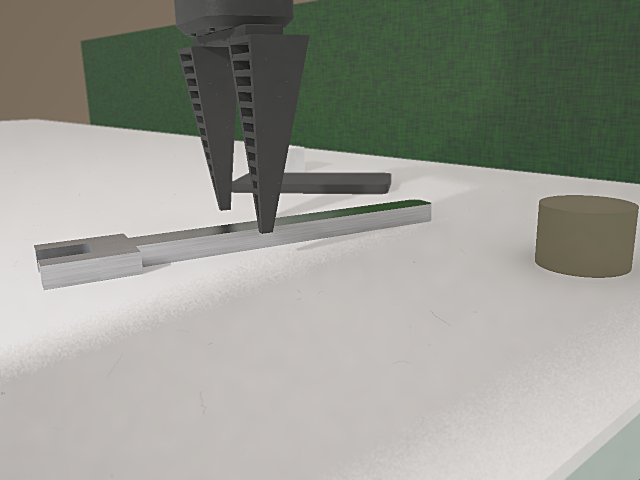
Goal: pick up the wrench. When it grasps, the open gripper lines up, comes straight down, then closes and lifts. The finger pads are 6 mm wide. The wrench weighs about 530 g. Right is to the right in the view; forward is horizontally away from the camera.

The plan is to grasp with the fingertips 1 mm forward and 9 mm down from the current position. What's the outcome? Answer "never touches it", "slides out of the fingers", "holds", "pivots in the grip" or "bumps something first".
holds
